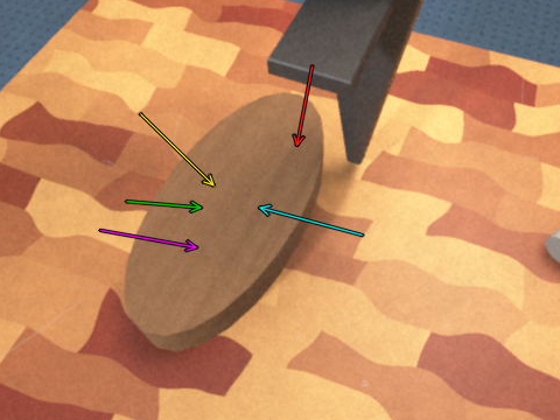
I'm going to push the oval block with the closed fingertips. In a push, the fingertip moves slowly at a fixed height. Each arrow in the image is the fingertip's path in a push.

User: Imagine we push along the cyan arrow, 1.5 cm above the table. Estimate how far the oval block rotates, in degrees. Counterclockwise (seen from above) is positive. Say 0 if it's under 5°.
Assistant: 0
